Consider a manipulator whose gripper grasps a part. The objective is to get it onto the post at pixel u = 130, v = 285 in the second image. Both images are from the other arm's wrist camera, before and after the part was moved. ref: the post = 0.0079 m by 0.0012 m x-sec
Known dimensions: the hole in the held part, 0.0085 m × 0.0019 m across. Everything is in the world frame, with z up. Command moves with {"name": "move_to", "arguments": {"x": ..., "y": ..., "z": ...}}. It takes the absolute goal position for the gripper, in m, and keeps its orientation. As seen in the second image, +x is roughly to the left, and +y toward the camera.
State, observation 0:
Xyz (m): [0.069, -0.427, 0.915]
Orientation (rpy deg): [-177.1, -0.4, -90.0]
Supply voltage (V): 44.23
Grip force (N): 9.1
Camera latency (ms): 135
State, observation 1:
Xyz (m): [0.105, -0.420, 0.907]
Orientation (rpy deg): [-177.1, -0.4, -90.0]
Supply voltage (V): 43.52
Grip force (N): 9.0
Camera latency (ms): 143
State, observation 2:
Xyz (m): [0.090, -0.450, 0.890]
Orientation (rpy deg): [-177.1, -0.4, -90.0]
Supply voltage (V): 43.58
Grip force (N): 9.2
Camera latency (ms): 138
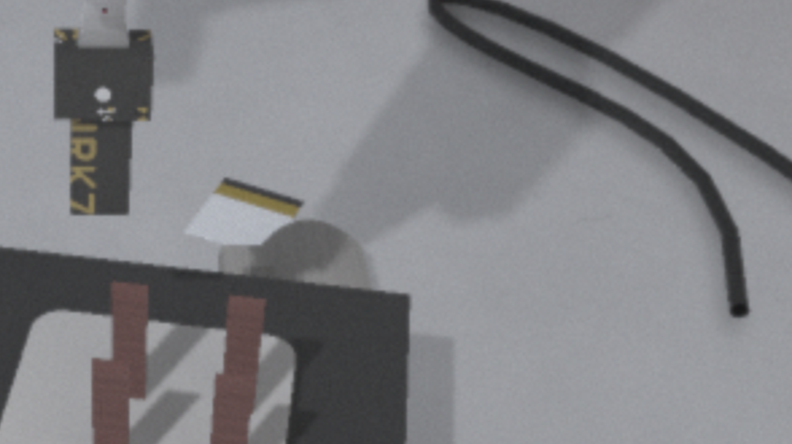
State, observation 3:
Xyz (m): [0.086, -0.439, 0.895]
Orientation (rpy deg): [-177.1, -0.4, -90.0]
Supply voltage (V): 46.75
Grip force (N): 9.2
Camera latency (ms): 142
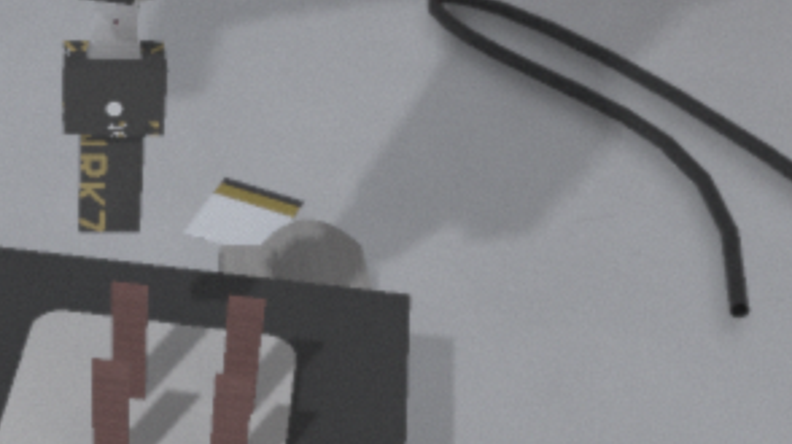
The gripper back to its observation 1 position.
{"name": "move_to", "arguments": {"x": 0.105, "y": -0.420, "z": 0.907}}
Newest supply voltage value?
46.75 V
